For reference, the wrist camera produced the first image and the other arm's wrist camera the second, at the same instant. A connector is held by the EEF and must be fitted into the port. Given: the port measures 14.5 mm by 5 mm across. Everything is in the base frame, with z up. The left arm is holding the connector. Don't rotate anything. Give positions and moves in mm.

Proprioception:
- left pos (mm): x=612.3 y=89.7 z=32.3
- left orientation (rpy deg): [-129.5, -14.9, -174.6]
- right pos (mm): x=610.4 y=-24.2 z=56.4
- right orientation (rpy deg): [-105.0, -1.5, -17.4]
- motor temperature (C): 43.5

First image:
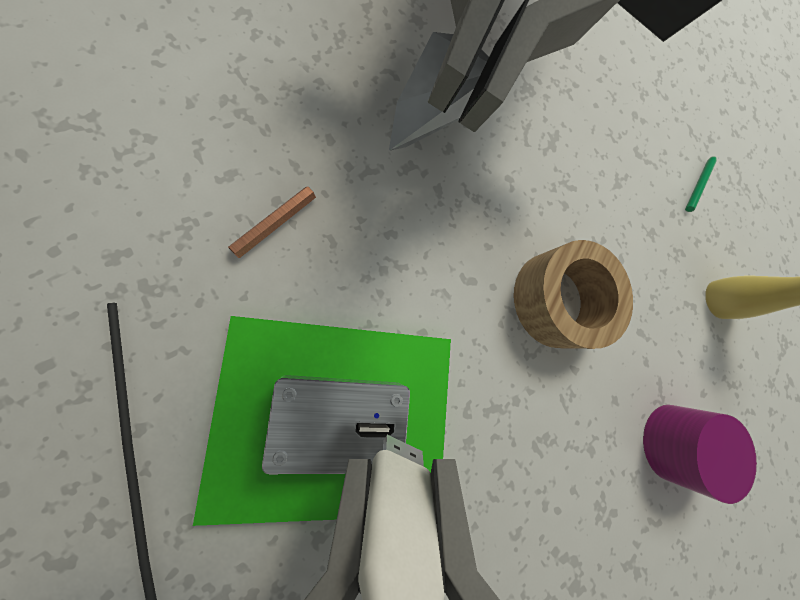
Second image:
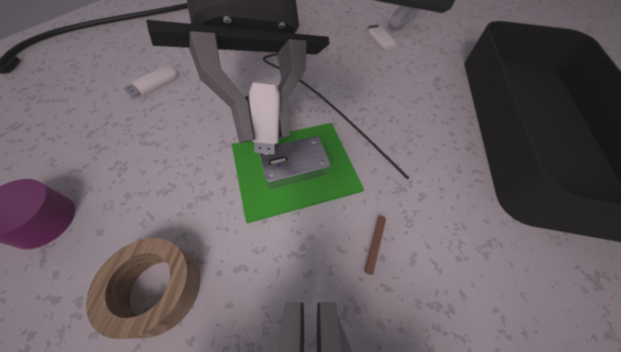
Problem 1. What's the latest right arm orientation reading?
[-105.0, -1.5, -17.4]
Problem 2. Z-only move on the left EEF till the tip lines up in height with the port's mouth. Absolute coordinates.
x=612.3 y=89.7 z=23.7
